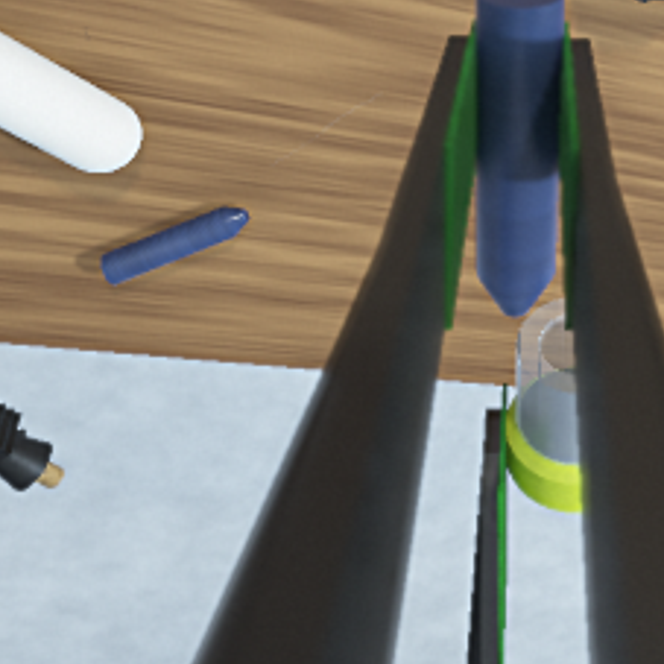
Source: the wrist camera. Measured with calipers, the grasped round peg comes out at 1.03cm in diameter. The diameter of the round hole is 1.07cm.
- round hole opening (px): (579, 342)
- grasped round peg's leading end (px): (515, 307)
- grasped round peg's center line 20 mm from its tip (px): (517, 178)
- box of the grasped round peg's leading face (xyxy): [500, 297, 529, 316]
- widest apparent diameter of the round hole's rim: 80 px
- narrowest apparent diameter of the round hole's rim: 62 px
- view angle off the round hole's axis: 42°
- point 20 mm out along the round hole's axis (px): (585, 229)
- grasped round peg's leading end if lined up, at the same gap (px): (580, 319)
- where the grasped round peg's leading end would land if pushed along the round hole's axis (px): (515, 330)

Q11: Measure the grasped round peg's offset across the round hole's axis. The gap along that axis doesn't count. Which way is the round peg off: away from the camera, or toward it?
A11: away

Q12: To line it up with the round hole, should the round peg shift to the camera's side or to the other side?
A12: the camera's side

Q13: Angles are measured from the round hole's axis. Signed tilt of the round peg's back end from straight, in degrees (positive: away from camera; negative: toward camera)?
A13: +7°

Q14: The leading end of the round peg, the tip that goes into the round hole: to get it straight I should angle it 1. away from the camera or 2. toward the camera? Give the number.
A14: 1

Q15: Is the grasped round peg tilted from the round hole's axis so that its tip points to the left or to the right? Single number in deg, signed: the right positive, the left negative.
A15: 0
